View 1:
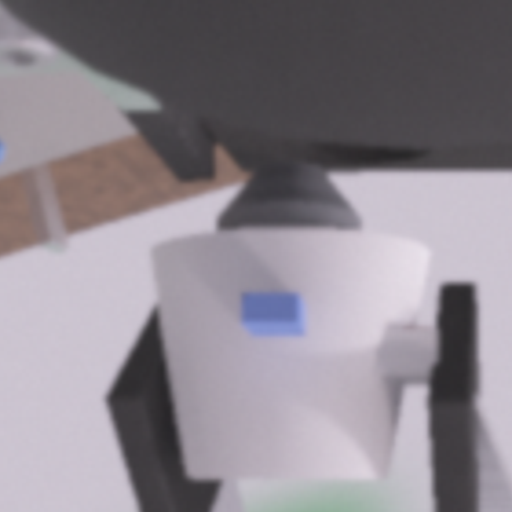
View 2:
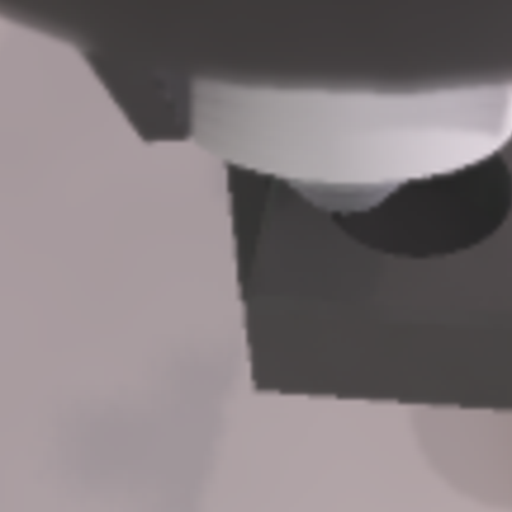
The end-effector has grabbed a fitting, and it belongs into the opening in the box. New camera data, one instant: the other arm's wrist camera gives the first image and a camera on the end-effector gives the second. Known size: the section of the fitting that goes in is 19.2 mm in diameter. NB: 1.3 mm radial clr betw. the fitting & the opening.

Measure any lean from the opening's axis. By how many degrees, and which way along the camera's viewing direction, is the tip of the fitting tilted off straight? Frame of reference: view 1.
8° away from the camera

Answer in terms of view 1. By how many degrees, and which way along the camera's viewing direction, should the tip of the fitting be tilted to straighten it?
8° toward the camera

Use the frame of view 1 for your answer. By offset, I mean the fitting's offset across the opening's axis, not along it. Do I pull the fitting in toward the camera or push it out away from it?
Pull it in toward the camera, 4 mm.

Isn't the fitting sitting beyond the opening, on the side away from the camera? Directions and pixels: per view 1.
Yes

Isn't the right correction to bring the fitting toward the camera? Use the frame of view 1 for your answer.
Yes

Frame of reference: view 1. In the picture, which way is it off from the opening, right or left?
left
